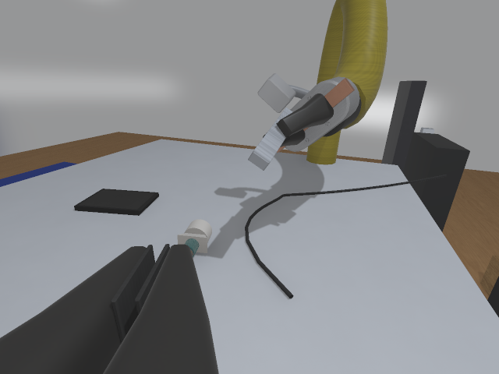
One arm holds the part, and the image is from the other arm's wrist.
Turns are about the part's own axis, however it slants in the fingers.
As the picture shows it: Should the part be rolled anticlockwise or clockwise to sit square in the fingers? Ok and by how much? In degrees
Clockwise, 11°
